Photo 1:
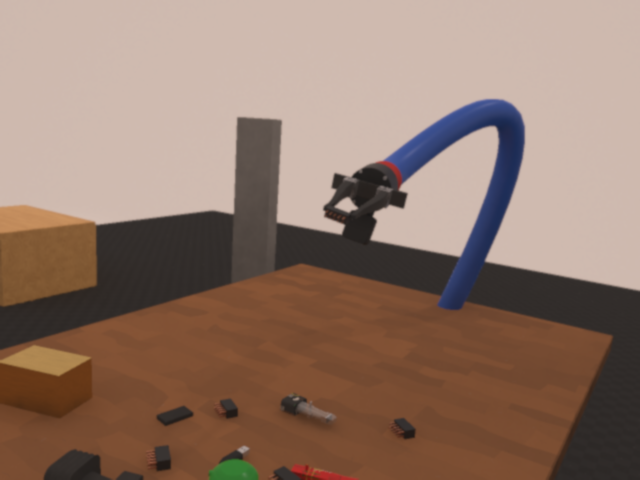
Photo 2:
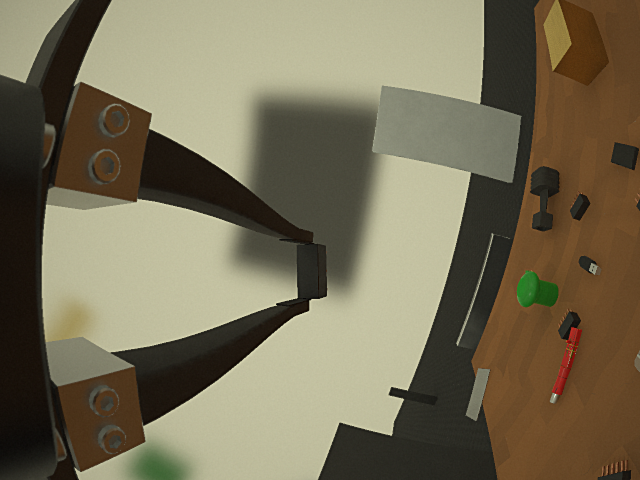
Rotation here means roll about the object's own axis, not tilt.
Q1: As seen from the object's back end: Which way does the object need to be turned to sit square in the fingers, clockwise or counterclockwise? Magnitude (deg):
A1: 4.7° clockwise
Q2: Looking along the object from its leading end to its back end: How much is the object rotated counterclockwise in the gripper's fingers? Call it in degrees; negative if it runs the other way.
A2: -4.7
